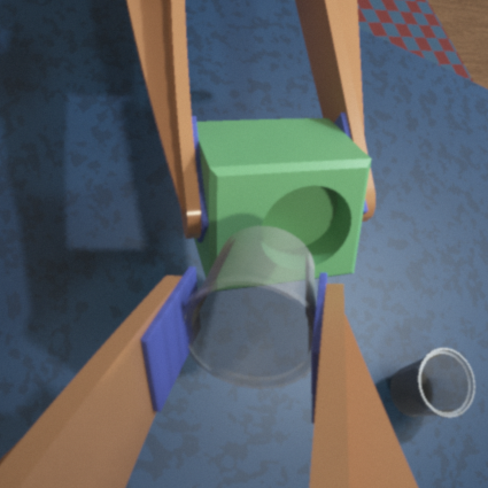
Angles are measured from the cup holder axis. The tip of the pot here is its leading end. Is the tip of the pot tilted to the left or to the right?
The tip is tilted to the right.
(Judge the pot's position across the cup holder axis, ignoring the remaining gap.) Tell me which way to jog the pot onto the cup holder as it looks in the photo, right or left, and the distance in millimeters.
Right, 16.1 millimeters
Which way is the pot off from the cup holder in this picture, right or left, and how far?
Left, 16.1 mm
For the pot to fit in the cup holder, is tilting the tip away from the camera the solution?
No
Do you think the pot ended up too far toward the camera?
Yes
